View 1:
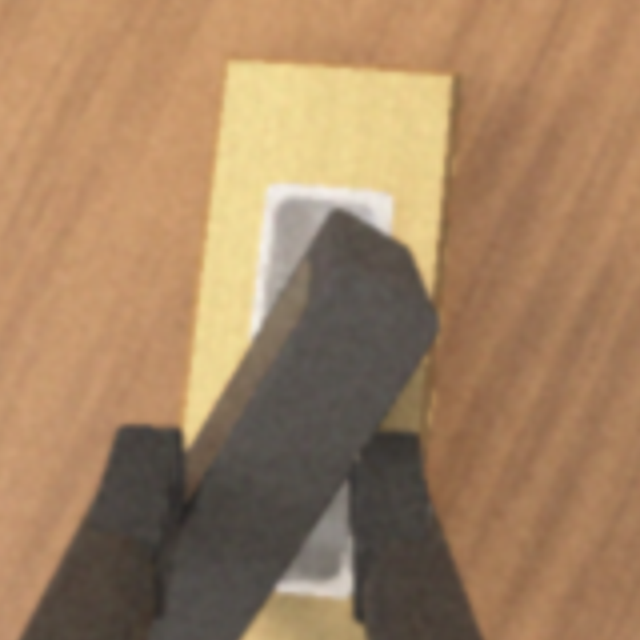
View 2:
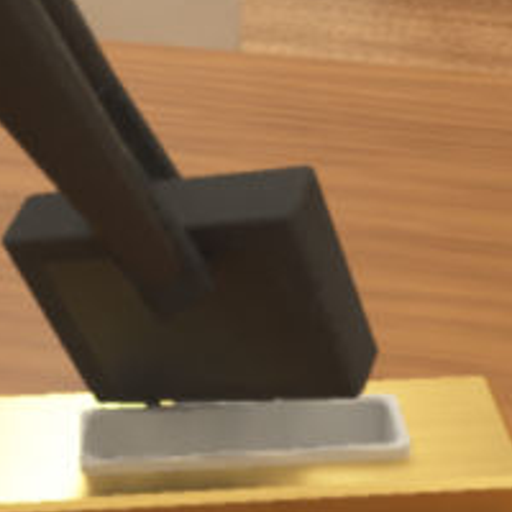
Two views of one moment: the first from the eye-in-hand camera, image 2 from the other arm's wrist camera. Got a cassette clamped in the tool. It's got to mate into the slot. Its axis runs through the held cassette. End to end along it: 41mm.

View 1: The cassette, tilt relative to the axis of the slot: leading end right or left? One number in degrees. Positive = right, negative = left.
-6

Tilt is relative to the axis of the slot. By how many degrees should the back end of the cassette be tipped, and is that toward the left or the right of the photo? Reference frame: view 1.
6°, toward the left.

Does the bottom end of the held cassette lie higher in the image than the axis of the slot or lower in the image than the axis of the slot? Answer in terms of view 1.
Lower

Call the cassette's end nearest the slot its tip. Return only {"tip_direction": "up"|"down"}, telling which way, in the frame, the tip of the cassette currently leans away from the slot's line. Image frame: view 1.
{"tip_direction": "up"}

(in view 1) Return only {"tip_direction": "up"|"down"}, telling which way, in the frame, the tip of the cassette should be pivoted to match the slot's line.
{"tip_direction": "down"}

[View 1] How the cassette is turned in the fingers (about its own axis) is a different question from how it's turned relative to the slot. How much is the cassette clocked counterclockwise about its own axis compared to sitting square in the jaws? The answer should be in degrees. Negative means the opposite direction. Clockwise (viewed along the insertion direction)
-29

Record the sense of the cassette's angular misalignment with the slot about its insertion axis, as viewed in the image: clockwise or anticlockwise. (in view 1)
clockwise

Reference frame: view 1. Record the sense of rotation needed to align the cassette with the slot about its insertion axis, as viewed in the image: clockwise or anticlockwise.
anticlockwise
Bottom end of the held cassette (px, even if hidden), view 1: [276, 392]
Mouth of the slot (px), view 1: [308, 388]
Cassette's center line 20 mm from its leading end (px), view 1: [271, 437]
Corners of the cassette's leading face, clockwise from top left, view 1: [335, 207], [413, 252], [221, 560], [148, 521]
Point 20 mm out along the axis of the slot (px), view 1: [291, 379]
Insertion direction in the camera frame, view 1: [0.12, 0.14, 0.98]
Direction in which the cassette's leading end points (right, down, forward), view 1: [0.00, -0.22, 0.98]
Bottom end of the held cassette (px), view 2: [232, 378]
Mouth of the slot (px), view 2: [242, 426]
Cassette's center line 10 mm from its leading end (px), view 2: [214, 339]
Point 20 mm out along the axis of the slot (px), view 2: [241, 334]
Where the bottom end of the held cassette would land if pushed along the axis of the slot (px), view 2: [233, 416]
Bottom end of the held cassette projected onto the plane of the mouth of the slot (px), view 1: [283, 395]
